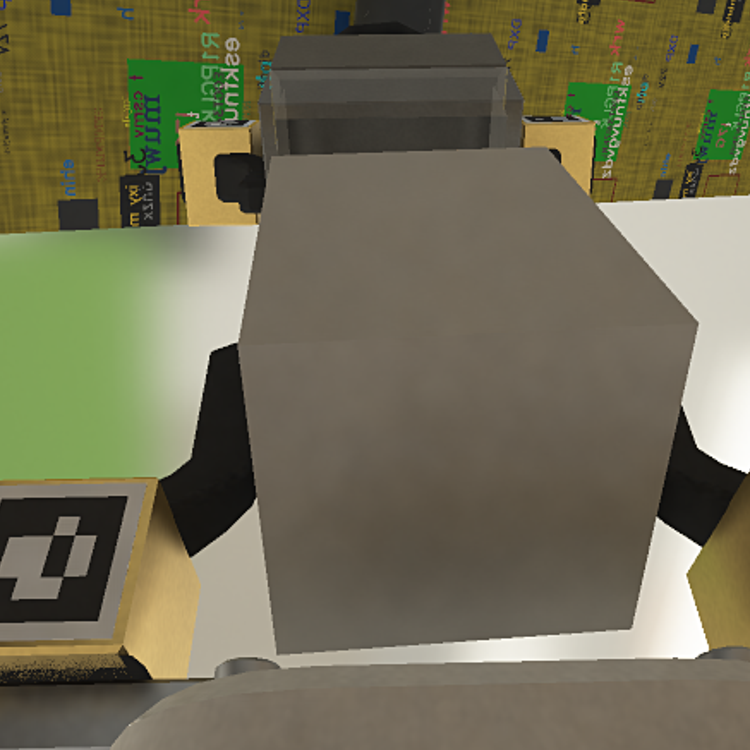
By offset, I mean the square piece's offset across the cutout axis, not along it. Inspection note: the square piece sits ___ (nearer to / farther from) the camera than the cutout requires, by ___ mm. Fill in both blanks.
Nearer to, 4 mm
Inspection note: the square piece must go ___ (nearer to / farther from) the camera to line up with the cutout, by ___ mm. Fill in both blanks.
Farther from, 4 mm
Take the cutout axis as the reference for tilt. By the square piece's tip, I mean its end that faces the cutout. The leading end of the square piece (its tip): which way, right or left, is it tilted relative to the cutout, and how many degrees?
Left, 3.6°
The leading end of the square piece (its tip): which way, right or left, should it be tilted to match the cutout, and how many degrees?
Right, 3.6°
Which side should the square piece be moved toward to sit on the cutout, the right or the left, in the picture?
left
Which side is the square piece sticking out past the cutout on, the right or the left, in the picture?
right
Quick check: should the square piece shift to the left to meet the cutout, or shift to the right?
It should shift to the left.
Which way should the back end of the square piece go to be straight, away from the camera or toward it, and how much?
Away from the camera, 4.9 degrees.
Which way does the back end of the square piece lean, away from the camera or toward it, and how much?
Toward the camera, 4.9 degrees.
